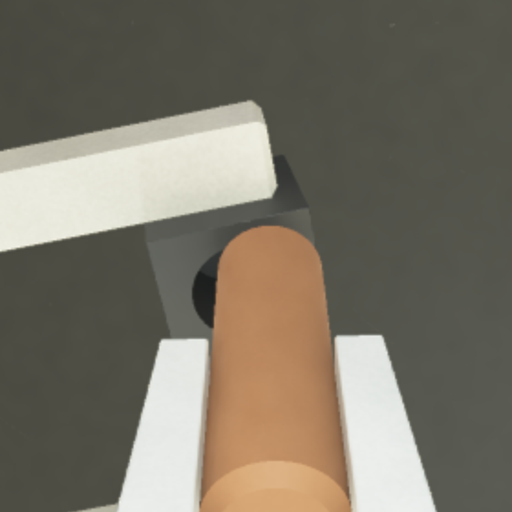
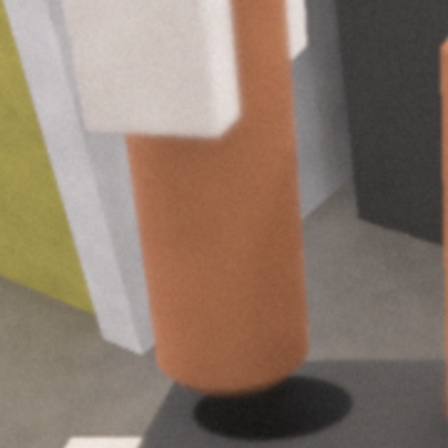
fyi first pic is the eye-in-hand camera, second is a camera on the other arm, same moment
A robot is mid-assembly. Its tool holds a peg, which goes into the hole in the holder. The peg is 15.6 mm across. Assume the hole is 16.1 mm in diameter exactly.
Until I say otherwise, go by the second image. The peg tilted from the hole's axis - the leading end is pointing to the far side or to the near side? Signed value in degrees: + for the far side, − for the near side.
8

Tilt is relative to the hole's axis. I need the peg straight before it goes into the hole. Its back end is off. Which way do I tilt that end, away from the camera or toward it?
Away from the camera.

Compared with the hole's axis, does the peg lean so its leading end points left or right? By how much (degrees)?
Right, 1°

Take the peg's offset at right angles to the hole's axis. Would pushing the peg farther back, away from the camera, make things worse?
Yes

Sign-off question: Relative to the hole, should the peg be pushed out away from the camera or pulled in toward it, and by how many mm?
In toward the camera, 5 mm

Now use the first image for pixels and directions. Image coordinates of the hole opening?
(243, 292)

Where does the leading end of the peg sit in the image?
(269, 267)

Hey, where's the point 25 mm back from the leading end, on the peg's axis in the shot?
(271, 356)

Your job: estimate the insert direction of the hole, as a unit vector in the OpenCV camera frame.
[-0.13, -0.49, 0.87]

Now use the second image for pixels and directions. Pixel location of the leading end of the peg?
(234, 365)

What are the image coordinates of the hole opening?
(273, 406)

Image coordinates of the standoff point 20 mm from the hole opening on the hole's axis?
(257, 212)

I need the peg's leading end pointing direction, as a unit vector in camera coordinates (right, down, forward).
[0.03, 0.85, 0.52]

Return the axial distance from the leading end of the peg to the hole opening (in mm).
3 mm

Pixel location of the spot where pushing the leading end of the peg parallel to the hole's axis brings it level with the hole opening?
(237, 388)

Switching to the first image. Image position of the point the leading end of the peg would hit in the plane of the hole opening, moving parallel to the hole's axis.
(267, 260)
